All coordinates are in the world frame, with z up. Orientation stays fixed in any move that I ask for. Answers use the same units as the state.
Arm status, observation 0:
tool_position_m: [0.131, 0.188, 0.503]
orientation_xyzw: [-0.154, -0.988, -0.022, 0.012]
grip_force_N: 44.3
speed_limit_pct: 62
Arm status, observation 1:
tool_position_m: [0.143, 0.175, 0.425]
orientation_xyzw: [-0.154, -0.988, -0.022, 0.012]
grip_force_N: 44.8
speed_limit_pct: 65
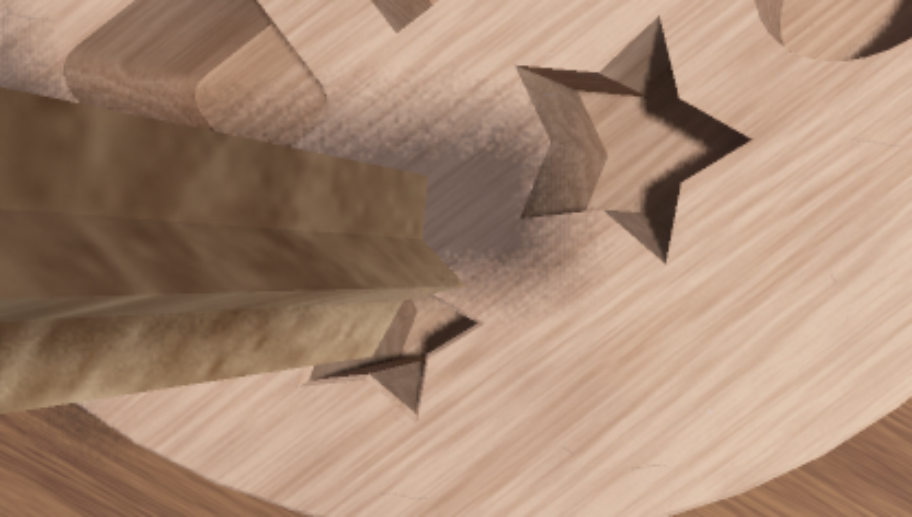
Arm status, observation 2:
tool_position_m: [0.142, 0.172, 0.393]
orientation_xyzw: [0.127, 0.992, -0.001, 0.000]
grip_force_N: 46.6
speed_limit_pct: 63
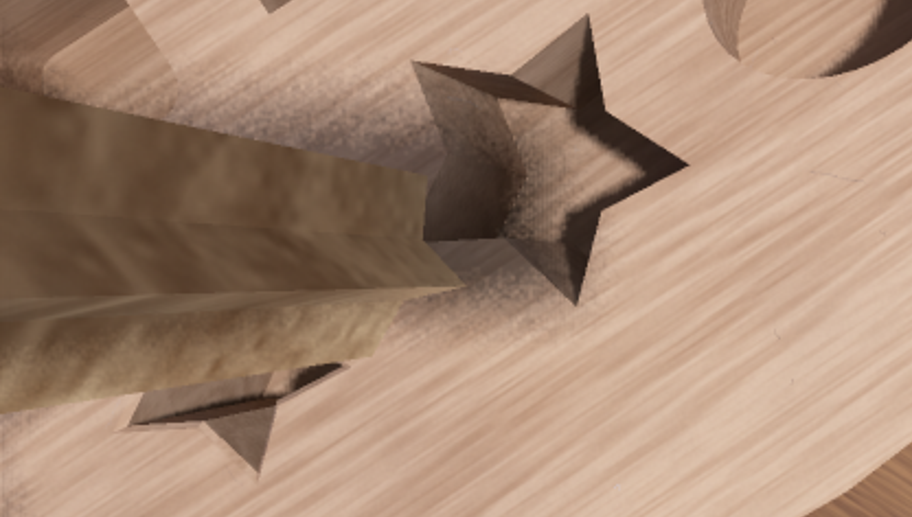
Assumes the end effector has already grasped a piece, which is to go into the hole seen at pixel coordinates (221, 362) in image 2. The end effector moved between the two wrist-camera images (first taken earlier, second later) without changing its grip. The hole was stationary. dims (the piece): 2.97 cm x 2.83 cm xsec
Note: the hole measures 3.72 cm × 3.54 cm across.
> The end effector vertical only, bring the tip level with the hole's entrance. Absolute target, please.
[0.142, 0.172, 0.382]
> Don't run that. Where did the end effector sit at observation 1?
[0.143, 0.175, 0.425]
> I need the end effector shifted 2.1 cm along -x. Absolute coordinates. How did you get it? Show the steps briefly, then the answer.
Now at [0.142, 0.172, 0.393]
Move by [-0.021, 0.000, 0.000]
x: 0.142 - 0.021 = 0.121
y: 0.172 + 0.000 = 0.172
z: 0.393 + 0.000 = 0.393
Final answer: [0.121, 0.172, 0.393]
